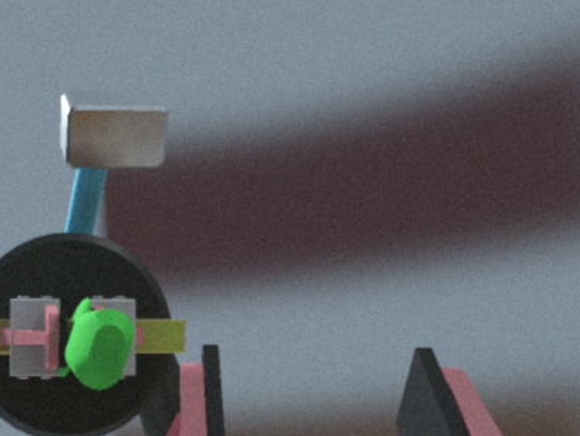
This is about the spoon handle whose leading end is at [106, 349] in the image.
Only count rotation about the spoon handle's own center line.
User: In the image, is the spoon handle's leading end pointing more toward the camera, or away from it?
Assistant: Toward
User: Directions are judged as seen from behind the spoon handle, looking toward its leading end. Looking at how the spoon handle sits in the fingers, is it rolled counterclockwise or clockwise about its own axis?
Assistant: Counterclockwise
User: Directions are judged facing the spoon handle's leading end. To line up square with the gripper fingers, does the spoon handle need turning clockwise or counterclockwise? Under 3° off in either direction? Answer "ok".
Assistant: Counterclockwise
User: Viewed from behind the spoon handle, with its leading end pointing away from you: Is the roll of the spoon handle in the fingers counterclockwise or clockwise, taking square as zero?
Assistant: Counterclockwise
